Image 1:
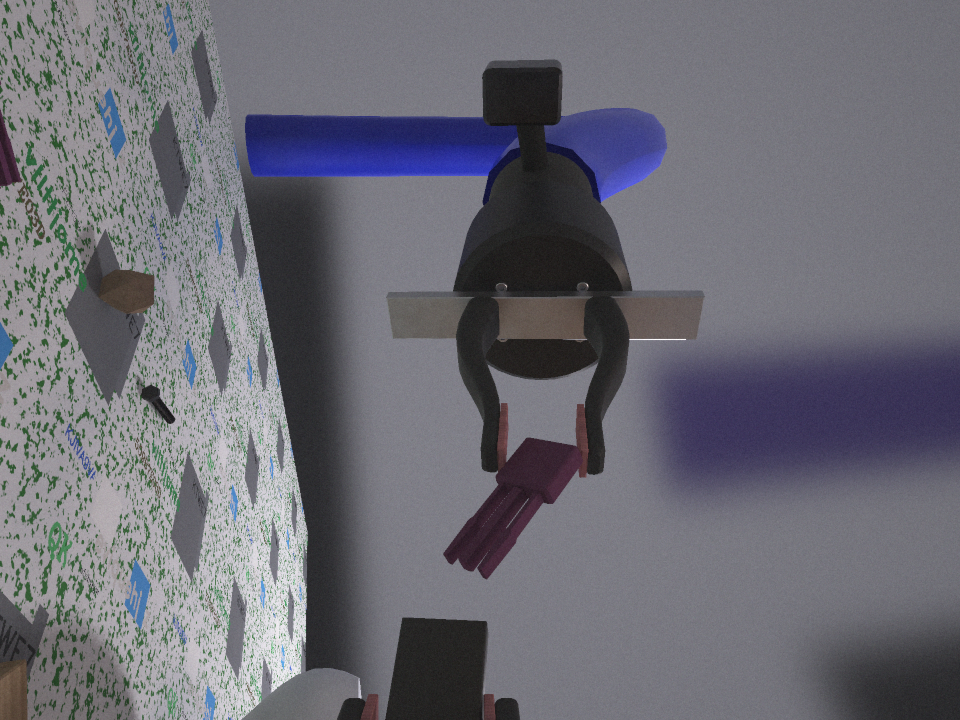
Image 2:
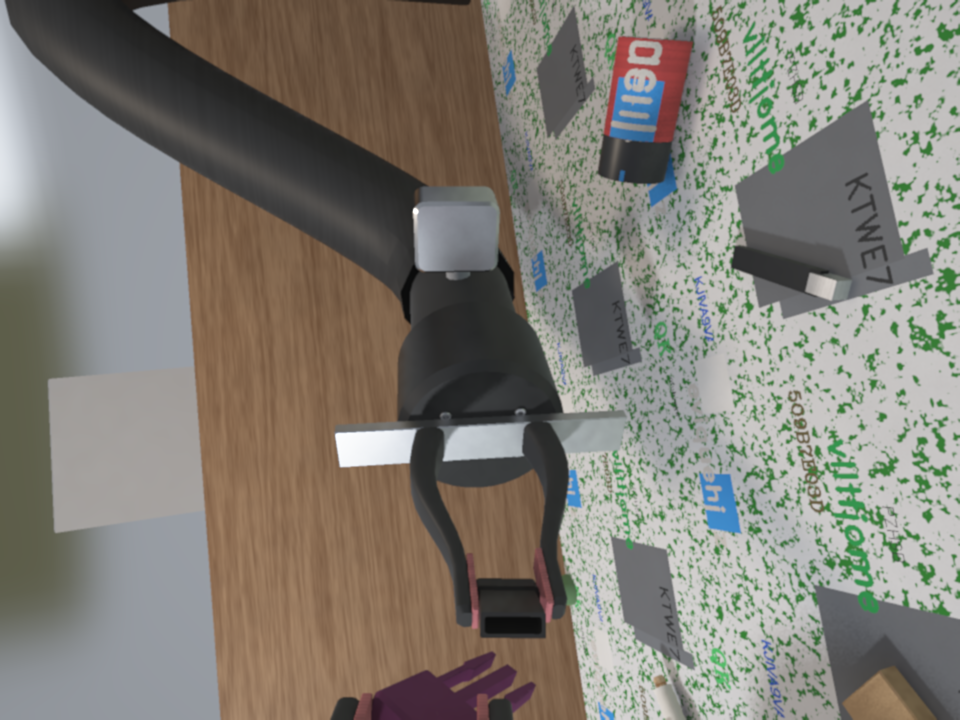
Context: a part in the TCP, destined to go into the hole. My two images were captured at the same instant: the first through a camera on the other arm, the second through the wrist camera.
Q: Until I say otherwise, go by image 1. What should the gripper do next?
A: Swing the part's rear end 31° to the left and 7° away from the viewer, pivoting on its tip. Turn it 24° anticlockwise, as seen from its rear end. Move the part 0.31 cm to the left and 0.71 cm toward the viewer. Then guide it straight in.

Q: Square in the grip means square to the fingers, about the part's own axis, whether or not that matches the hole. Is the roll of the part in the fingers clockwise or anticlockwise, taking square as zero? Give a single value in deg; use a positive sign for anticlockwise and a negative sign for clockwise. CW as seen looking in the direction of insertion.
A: -25
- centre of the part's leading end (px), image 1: (464, 566)
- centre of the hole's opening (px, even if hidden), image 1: (445, 626)
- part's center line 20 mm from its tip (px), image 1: (505, 512)
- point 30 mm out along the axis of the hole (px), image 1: (458, 517)
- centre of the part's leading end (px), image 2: (510, 674)
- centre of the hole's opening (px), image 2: (513, 625)
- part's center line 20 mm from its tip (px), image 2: (472, 696)
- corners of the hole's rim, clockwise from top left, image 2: (484, 616), (542, 616), (542, 634), (484, 633)
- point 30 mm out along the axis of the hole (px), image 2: (521, 658)
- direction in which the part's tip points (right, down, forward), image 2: [0.51, 0.17, 0.84]
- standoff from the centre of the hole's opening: 1.96 cm
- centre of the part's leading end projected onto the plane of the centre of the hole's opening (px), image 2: (506, 650)
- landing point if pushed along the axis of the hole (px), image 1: (457, 639)

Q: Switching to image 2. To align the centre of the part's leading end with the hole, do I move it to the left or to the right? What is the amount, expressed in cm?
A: right, 0.38 cm

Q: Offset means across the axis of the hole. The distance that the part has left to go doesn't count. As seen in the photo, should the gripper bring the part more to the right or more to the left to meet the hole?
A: It should bring it more to the right.

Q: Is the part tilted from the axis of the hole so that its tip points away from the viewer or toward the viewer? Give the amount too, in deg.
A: away, 10°
